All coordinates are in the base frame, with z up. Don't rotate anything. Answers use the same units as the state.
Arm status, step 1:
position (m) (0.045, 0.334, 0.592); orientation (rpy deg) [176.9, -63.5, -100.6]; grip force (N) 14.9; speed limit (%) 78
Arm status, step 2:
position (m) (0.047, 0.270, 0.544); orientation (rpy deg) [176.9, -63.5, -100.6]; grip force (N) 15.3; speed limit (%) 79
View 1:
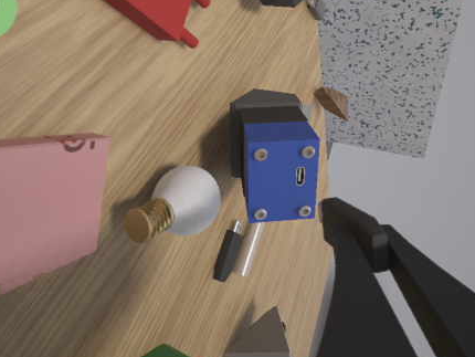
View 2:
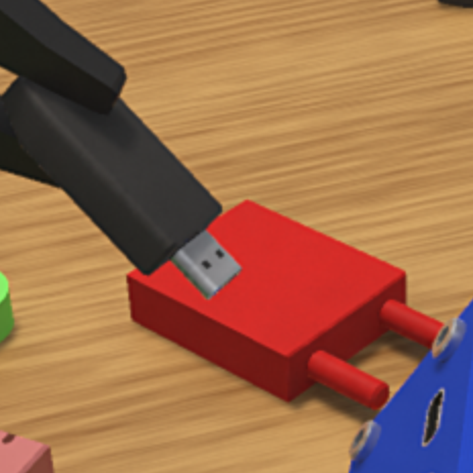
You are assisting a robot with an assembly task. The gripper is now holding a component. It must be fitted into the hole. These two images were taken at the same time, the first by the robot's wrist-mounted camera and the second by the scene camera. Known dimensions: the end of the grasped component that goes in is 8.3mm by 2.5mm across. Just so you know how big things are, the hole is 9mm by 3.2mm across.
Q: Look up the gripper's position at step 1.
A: (0.045, 0.334, 0.592)

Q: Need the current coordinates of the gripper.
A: (0.047, 0.270, 0.544)

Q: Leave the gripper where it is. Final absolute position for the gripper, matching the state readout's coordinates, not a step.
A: (0.047, 0.270, 0.544)
